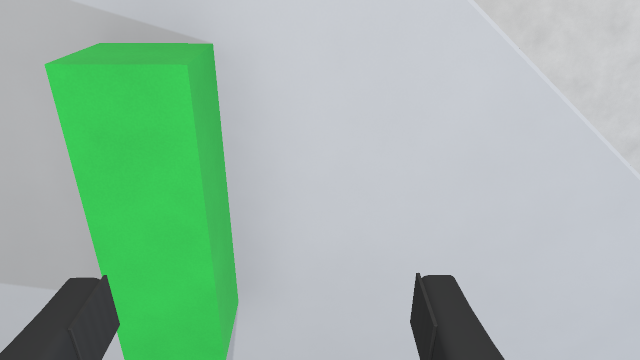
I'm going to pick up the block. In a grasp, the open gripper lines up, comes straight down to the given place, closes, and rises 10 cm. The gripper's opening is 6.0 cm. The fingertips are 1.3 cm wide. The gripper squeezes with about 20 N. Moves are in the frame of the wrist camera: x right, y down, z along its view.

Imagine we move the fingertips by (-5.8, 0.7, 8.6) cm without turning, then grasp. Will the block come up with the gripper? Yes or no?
No

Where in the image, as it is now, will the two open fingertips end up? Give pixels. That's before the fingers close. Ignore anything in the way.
(68, 257) and (220, 256)

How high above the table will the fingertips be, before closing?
5.1 cm
